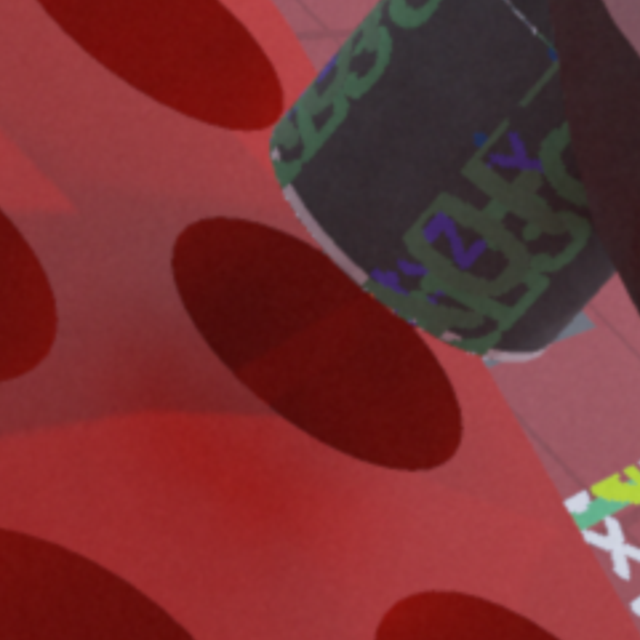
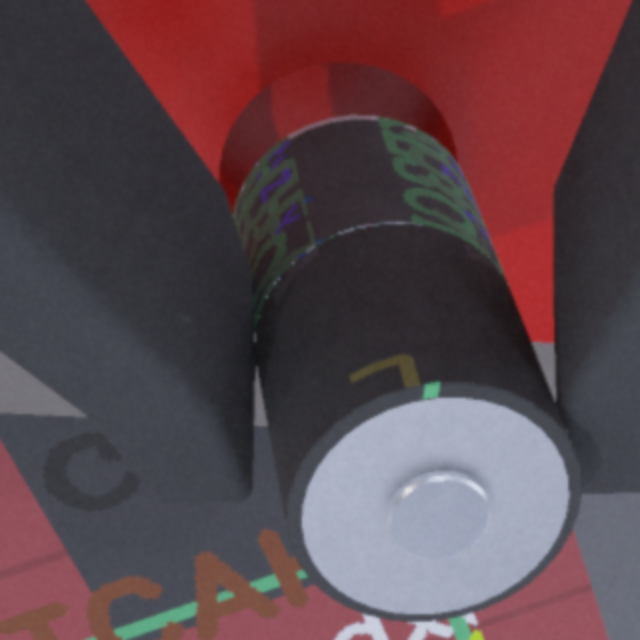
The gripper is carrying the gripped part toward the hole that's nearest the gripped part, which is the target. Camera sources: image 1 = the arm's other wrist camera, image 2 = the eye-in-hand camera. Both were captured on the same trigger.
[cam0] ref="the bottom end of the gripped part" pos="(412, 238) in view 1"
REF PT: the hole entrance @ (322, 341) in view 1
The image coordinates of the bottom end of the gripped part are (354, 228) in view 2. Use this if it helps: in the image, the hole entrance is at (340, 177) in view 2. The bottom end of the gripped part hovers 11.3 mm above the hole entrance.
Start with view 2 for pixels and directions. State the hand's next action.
It's lined up and straight, so slide it straight in.
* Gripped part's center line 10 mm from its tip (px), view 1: (494, 144)
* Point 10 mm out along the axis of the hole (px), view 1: (400, 250)
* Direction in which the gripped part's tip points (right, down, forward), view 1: [-0.66, 0.69, 0.30]
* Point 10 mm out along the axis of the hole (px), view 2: (353, 221)
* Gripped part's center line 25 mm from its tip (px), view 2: (391, 355)
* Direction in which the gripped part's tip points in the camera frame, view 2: [-0.23, -0.65, 0.72]
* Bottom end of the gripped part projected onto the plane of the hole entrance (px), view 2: (340, 178)
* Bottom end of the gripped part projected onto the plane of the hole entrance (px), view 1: (323, 341)

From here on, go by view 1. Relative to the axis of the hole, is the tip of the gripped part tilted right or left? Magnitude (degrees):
0 degrees

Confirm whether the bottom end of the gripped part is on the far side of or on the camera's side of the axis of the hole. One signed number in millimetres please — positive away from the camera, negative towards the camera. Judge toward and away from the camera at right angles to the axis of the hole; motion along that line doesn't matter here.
0.1
